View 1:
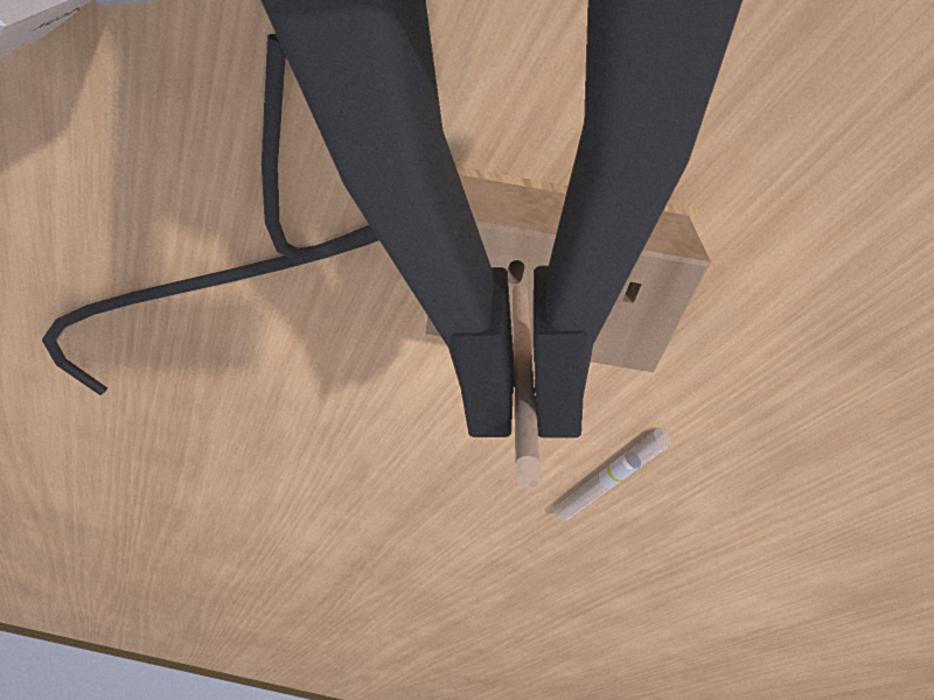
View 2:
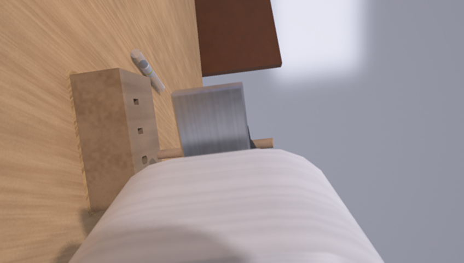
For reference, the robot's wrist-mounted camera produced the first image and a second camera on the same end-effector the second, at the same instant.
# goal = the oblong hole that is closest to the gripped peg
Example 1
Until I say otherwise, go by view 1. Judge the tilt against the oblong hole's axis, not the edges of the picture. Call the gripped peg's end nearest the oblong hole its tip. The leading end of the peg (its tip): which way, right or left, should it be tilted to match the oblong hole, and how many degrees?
Right, 2°
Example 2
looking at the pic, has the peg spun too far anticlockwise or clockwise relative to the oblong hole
anticlockwise
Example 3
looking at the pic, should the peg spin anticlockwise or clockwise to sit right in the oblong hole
clockwise
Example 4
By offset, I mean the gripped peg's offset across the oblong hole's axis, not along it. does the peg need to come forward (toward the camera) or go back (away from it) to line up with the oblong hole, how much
forward, 2.2 mm
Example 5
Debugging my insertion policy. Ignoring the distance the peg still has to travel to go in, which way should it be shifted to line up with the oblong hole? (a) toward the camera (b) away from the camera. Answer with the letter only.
a
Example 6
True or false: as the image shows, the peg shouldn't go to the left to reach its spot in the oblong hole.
False
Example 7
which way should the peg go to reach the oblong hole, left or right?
left
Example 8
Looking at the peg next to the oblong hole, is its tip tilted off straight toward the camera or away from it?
Its tip is tilted off away from the camera.
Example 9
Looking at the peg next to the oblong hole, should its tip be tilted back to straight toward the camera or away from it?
Its tip should be tilted back toward the camera.
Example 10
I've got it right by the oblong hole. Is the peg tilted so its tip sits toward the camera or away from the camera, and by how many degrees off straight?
Tip away from the camera, 8°
